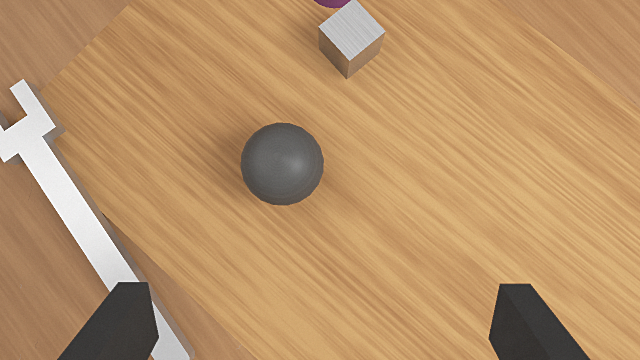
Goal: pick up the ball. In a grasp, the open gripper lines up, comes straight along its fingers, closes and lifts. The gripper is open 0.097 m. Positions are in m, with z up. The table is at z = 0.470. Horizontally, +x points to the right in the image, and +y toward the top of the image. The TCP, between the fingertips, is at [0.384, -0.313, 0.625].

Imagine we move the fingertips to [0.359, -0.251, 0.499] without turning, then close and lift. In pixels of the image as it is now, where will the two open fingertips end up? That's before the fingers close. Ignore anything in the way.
[207, 168] and [360, 168]

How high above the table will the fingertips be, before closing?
0.029 m

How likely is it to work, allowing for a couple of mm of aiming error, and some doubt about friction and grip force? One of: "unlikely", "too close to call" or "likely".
likely

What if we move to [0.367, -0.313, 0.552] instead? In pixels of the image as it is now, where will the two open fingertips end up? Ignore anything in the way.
[186, 278] and [390, 278]
